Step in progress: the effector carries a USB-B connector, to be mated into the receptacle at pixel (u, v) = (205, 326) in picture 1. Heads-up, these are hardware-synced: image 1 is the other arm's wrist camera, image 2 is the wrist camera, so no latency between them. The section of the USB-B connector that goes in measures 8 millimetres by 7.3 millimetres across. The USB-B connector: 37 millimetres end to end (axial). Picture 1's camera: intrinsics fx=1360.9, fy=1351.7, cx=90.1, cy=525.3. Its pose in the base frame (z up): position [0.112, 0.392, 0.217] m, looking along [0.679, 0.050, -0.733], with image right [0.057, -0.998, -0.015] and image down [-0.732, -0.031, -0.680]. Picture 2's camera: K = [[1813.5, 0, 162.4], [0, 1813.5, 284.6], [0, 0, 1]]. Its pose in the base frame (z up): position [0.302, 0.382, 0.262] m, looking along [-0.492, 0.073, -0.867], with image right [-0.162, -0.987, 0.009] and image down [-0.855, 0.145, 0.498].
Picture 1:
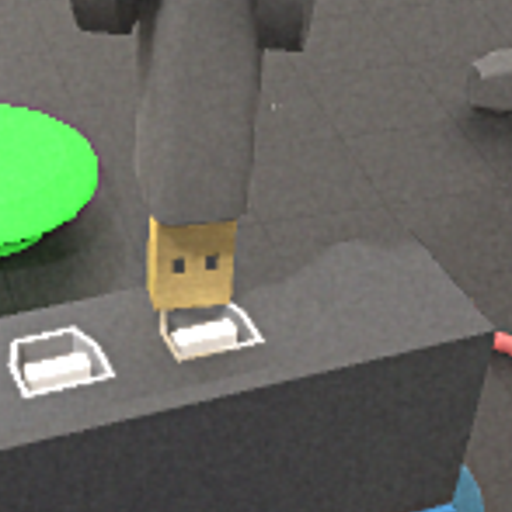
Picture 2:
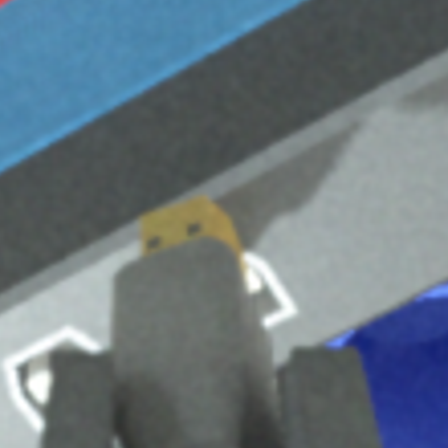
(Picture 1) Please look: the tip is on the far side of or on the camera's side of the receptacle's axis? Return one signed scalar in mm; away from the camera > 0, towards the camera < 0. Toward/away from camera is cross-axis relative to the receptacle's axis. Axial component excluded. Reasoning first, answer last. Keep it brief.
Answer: Picture 1: tip at (185, 288), receptacle at (205, 326)
Picture 2: tip at (187, 240), receptacle at (222, 297)
Let g be the gap along the axis, d the offset away from picture 1's camera, and s the offset to the right in picture 1
s ≈ -2.2 mm
In picture 1 it looks 3.9 mm out along the axis: 0.78 g + 0.62 d + 0.01 s = 3.9
In picture 2 it looks -5.0 mm out along the axis: 0.51 g - 0.86 d - 0.05 s = -5.0
Solving: g = 0.2 mm, d = 6.1 mm
Answer: 6.1
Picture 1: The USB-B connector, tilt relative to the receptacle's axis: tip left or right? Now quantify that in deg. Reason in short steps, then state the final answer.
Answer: Tip at (185, 288)
30 mm back along its center line: (199, 19)
If it were straight, that would be at (197, 21)
The difference has a component of 2.0 px right
At about 11.09 px/mm, that's 2.0 / 11.09 = 0.2 mm
Its tail end leans asin(0.2 / 30) = 0° that way
Answer: 0°
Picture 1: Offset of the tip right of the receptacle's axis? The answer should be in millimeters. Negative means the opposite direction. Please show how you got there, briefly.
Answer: Tip at (185, 288), receptacle at (205, 326)
Gap along the axis ≈ 0.2 mm
Pushed straight in, it lands at (185, 289)
Its miss has a component of 21.2 px left
Scale that way ≈ 9.55 px/mm
Offset = 21.2 / 9.55 = 2.2 mm
Answer: -2.2
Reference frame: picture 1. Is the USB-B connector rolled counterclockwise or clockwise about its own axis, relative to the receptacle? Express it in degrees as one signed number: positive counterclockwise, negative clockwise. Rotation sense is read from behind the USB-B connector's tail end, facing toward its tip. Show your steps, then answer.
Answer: Across its tip, its midline runs from (148, 291) to (222, 284)
Matched to the receptacle, that would run from (150, 295) to (220, 280)
So it's rolled about 11° clockwise
Answer: -11
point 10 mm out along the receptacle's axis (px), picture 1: (209, 246)
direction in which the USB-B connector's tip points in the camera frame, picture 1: [0.01, 0.69, 0.73]
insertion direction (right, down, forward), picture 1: [0.02, 0.68, 0.73]
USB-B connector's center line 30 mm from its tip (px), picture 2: (199, 442)
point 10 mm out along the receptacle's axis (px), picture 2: (227, 360)
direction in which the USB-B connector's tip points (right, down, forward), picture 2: [-0.01, -0.49, 0.87]
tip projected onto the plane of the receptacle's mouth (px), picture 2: (187, 239)
